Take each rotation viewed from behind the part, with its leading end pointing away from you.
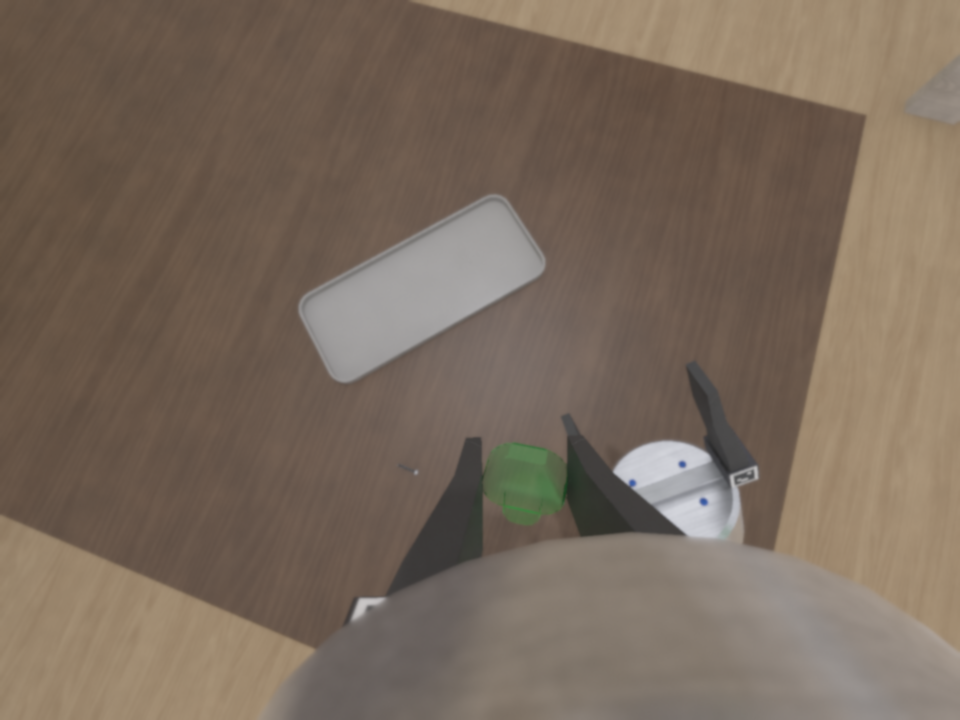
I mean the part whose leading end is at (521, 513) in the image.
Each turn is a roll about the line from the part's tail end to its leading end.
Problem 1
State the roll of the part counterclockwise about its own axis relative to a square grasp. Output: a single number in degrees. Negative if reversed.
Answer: -14
